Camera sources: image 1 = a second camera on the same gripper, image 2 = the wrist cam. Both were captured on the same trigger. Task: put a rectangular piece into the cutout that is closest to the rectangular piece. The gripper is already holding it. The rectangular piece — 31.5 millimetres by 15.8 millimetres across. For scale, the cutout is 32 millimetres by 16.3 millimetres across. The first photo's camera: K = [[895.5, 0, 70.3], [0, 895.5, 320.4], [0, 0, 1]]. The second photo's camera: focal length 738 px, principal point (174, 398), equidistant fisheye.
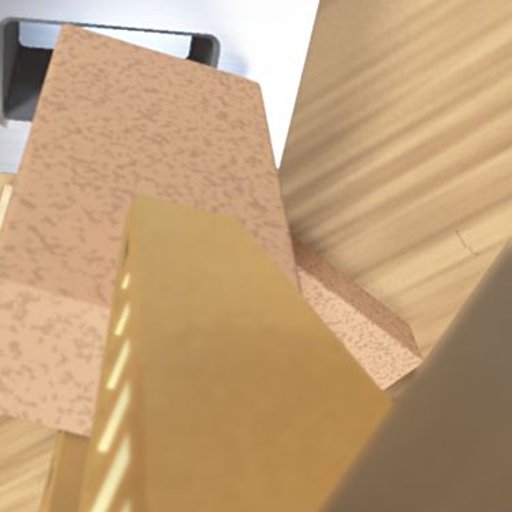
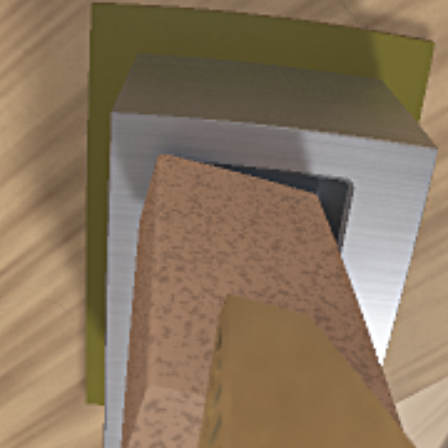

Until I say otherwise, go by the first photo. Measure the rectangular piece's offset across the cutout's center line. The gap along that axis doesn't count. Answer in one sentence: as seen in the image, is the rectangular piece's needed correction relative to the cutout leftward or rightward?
Its needed correction is leftward.

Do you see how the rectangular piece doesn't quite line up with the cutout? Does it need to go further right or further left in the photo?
It needs to go further left.

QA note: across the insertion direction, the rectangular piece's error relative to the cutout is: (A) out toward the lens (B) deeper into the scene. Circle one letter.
B

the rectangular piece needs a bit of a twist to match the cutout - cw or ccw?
ccw

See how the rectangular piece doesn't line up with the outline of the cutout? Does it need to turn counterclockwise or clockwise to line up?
counterclockwise

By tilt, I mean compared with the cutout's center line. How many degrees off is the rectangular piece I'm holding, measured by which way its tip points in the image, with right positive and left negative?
3°

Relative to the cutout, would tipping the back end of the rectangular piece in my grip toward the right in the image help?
Yes

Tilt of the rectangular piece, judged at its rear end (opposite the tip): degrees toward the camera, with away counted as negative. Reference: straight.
2°

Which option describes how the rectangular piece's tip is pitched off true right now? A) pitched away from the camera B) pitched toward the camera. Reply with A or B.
A

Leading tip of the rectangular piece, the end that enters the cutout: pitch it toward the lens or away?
Toward the lens
